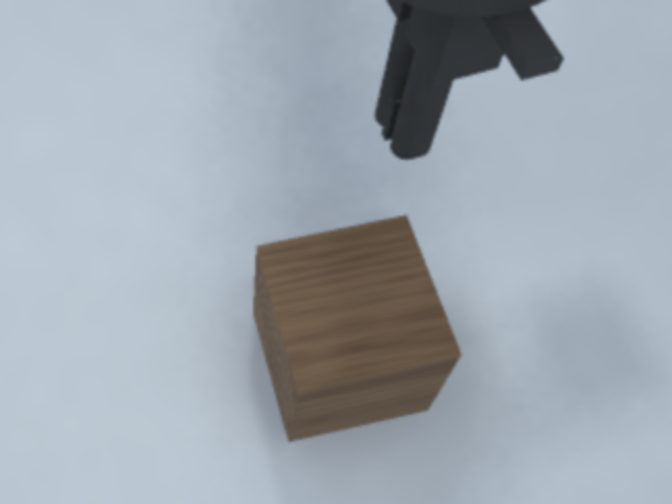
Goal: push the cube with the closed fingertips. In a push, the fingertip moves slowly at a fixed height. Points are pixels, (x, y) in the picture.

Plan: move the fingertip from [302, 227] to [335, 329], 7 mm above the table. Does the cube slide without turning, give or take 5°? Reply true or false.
true

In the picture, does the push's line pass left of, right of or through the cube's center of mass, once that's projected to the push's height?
Through it

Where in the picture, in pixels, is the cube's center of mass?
[345, 331]

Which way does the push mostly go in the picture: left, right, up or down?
down
